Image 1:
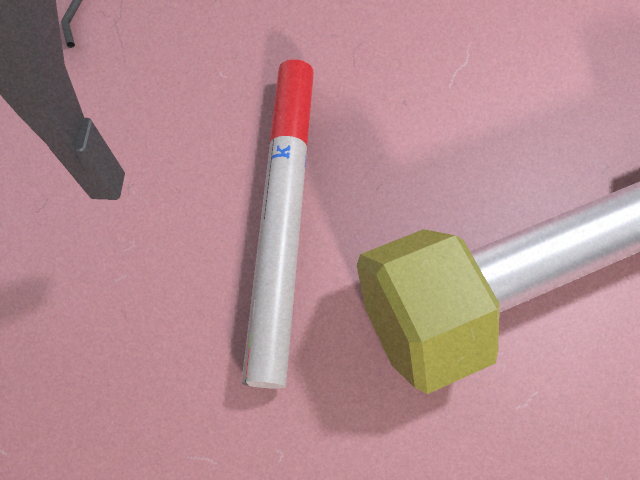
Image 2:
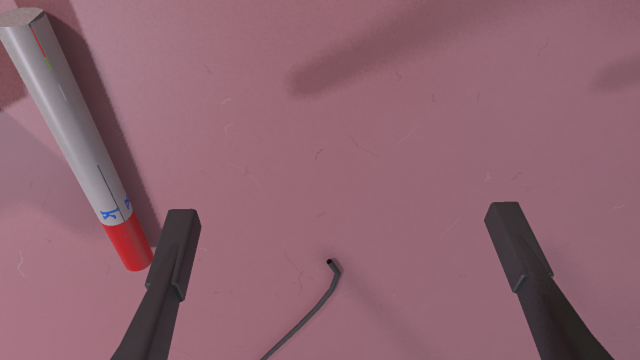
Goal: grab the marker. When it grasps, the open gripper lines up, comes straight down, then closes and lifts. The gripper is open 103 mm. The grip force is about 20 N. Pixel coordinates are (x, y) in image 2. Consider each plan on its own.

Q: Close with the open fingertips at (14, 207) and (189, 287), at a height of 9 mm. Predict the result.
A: It slips out as the fingers close.

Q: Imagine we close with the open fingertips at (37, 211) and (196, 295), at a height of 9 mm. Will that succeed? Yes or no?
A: No
